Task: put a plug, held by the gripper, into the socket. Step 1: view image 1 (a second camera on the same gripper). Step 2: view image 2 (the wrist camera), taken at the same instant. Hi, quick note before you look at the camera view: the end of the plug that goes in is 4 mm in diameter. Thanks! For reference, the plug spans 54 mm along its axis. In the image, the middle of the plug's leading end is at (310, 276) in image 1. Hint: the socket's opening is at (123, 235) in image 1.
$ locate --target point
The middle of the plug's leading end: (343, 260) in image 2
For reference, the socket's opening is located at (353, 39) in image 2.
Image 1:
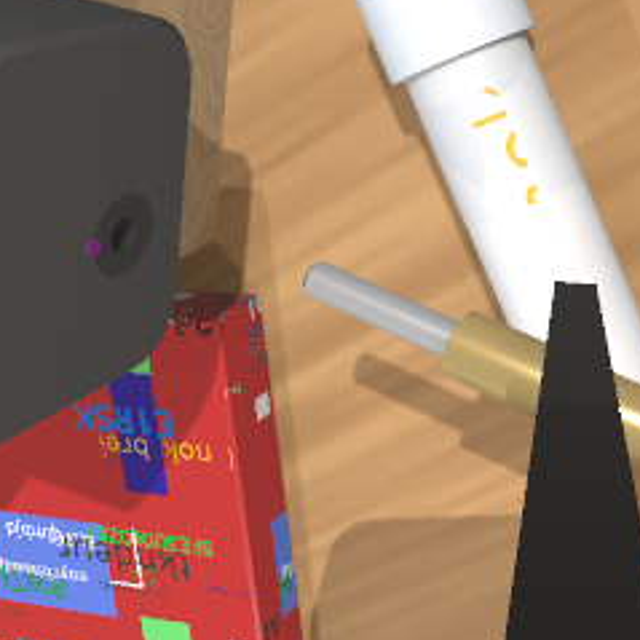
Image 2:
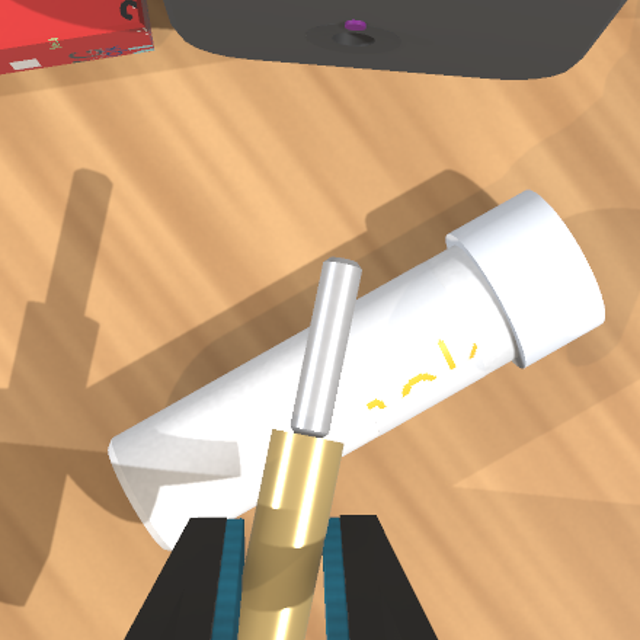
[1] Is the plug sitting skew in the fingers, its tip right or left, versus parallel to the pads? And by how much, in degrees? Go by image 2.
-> right, 12°
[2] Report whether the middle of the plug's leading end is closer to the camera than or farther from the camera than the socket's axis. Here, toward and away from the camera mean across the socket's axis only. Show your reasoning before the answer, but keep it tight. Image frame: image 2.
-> Image 2: tip at (343, 260), socket at (353, 39)
Image 1: tip at (310, 276), socket at (123, 235)
Let g be the gap along the axis, d the offset away from image 2's camera, and s the offset to the right in image 2
s ≈ 0.7 mm
In image 2 it looks 21.6 mm out along the axis: 0.96 g + 0.29 d = 21.6
In image 1 it looks -1.7 mm across the axis (down is positive): -0.47 d - 0.88 s = -1.7
Solving: g = 21.8 mm, d = 2.3 mm
Final answer: farther
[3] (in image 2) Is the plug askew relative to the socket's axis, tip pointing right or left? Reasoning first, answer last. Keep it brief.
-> Tip at (343, 260)
30 mm back along its center line: (284, 554)
If it were straight, that would be at (321, 559)
The difference has a component of 37.1 px left
At about 10.06 px/mm, that's 37.1 / 10.06 = 3.7 mm
Its back end leans asin(3.7 / 30) = 7° that way, so its tip points right
Final answer: right
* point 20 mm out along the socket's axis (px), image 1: (282, 284)
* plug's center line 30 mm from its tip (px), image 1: (562, 389)
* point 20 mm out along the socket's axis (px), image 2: (338, 237)
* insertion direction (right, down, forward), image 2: [0.08, -1.00, 0.05]
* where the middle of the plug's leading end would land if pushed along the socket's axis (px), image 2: (360, 46)
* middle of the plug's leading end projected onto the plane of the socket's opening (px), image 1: (137, 223)
